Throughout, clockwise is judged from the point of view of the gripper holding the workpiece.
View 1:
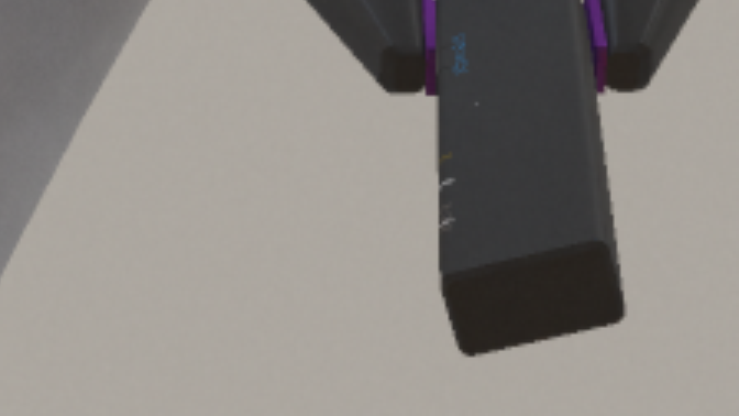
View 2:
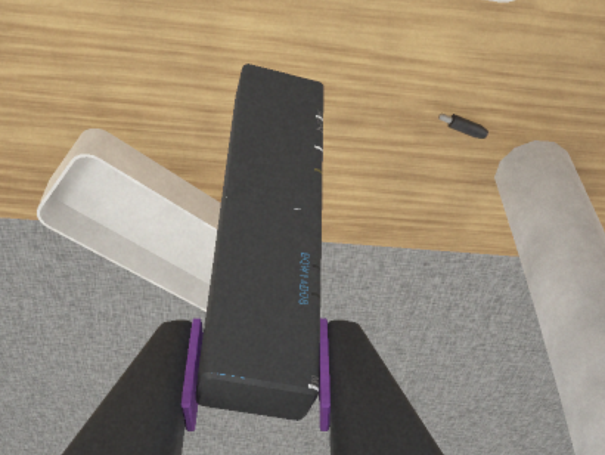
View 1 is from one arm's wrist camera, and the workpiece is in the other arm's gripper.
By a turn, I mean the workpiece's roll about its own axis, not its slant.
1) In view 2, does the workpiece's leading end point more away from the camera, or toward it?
away
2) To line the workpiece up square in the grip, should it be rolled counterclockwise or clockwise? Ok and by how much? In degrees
counterclockwise, 15°
